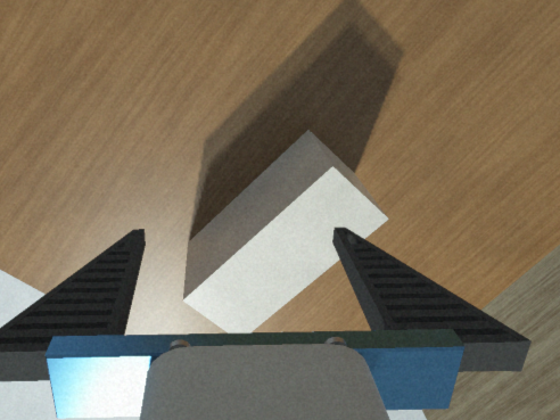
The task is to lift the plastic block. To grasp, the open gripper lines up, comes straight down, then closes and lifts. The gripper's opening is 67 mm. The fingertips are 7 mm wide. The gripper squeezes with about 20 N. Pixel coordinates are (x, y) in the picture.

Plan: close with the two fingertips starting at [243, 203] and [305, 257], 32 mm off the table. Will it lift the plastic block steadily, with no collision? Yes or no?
Yes
